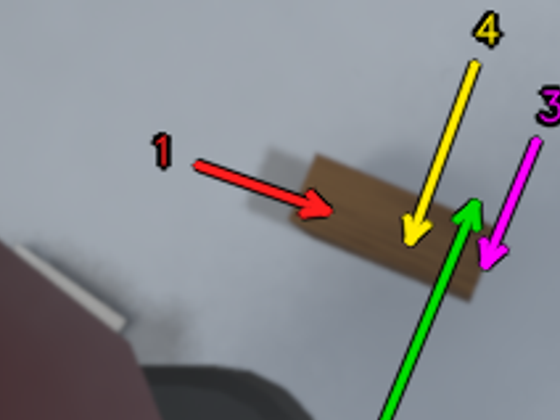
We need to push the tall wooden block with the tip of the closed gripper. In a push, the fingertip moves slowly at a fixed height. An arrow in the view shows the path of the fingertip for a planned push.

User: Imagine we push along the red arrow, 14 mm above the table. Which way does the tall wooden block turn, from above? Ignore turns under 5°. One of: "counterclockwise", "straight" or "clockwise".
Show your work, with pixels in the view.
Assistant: The push goes from (197, 165) to (326, 210).
In the view, it goes mostly right.
The center of mass is at (398, 233). Projected to the push's height, it's at (400, 238).
The push's line passes through the center of mass.
Pushing right, through the center of mass, slides it with almost no turn.
Answer: straight
